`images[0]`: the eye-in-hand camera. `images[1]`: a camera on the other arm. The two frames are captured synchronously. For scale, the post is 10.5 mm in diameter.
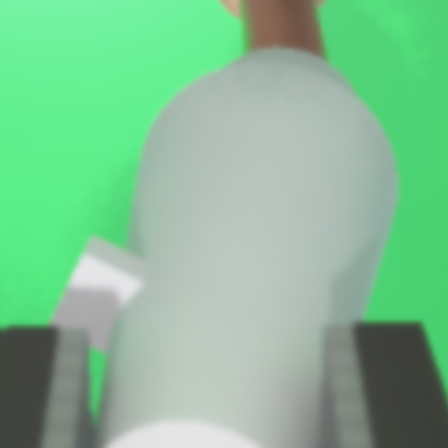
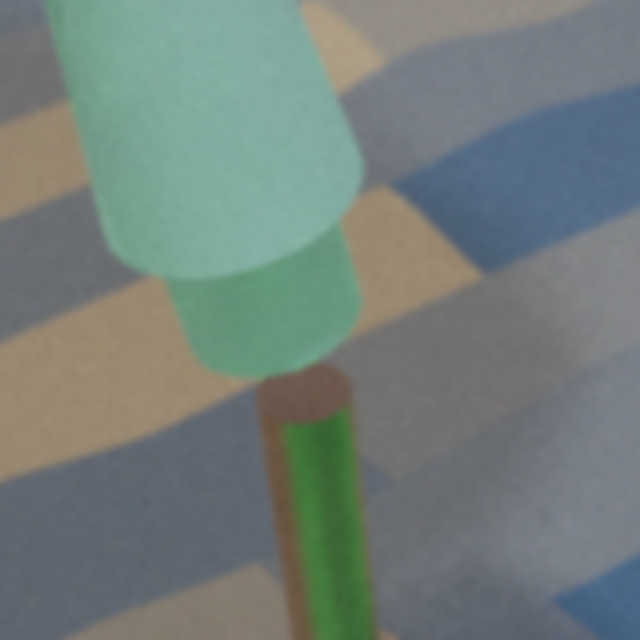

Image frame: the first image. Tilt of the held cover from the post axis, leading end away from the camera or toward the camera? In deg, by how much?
Away, 5°

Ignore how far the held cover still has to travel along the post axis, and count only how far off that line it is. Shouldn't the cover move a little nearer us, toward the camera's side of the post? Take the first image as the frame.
No

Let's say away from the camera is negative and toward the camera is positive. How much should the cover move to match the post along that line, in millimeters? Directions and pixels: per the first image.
-1 mm

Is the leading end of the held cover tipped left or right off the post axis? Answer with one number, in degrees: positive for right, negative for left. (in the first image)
7
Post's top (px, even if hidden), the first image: (290, 95)
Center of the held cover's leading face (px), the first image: (280, 126)
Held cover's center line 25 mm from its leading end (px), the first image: (258, 219)
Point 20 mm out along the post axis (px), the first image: (301, 171)
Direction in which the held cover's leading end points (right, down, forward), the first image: [0.12, -0.36, 0.93]
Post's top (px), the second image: (303, 392)
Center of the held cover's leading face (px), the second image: (275, 319)
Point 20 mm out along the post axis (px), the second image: (284, 241)
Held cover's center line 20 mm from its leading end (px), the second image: (223, 165)
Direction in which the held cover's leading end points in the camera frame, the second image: [0.19, 0.74, 0.64]
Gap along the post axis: 10 mm
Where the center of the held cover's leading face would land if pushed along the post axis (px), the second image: (285, 395)
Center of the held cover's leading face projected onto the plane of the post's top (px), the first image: (275, 89)

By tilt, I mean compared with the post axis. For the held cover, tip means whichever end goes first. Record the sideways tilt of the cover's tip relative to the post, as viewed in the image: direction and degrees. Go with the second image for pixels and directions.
Right, 9°

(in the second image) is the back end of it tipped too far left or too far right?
left

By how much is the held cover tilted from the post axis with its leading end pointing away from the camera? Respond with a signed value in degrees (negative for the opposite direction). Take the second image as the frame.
1
